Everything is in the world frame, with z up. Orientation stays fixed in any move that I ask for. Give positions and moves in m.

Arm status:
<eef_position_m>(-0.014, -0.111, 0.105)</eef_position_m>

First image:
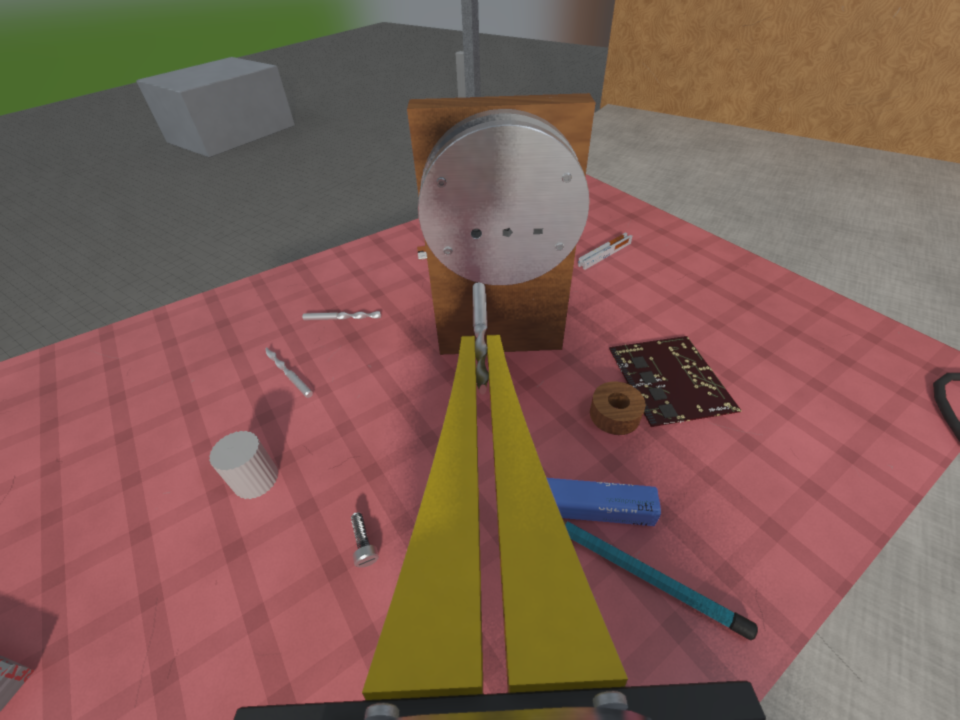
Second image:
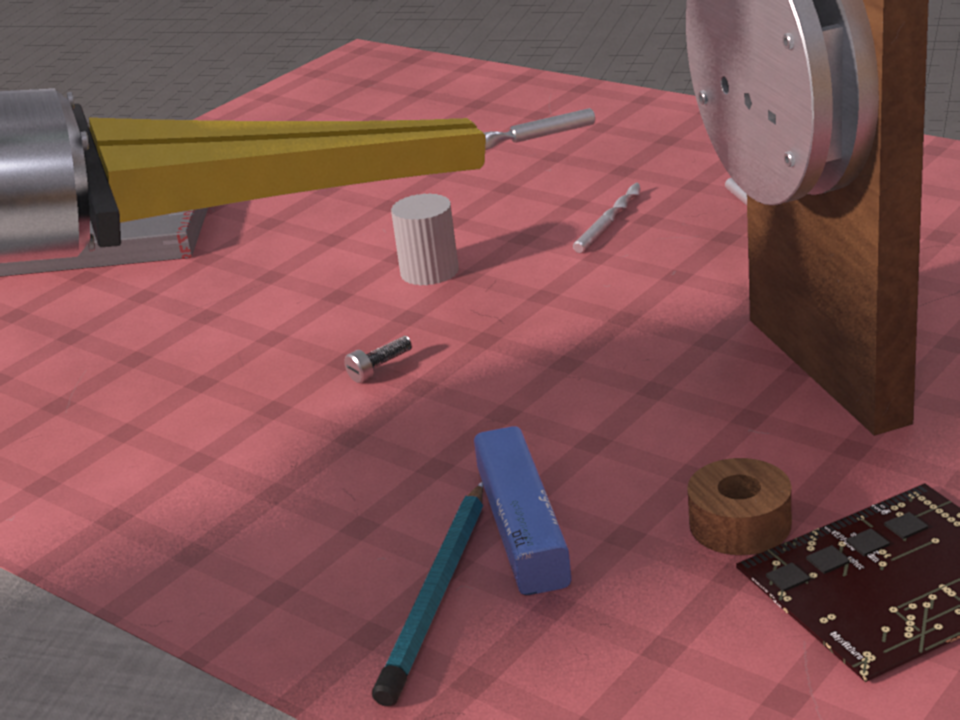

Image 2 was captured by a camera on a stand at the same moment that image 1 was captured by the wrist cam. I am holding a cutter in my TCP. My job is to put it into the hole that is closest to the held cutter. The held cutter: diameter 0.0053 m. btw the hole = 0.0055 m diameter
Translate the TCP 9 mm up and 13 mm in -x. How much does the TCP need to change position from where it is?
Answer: (-0.013, 0.000, 0.009)
